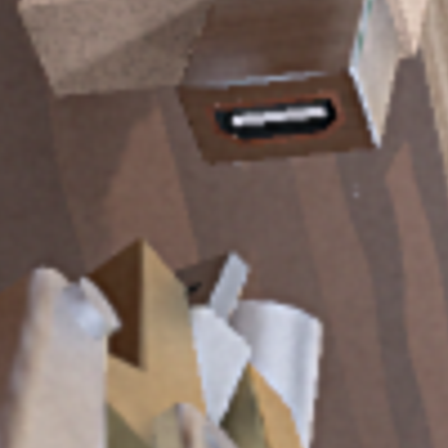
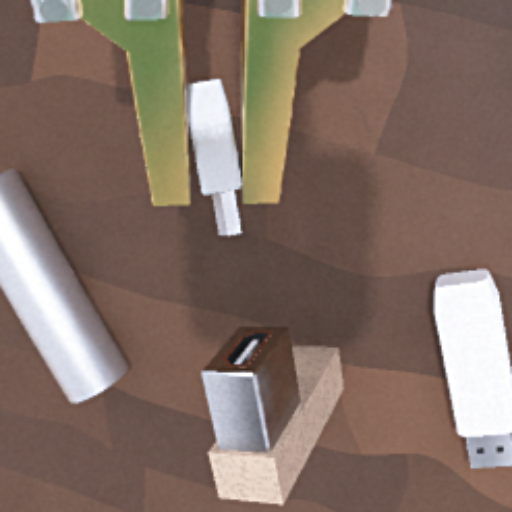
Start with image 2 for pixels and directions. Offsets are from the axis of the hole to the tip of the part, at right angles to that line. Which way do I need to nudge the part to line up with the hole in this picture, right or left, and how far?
Left, 1.4 mm
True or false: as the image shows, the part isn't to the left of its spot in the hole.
True
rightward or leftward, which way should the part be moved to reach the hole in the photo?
leftward
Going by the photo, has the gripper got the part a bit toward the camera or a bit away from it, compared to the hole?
A bit away from the camera, 3.0 mm.
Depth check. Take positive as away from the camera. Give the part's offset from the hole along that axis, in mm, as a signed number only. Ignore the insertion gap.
+3.0
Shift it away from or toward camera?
Toward
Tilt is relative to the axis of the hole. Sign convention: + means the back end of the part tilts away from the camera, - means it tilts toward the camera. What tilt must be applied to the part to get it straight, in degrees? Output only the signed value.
-8
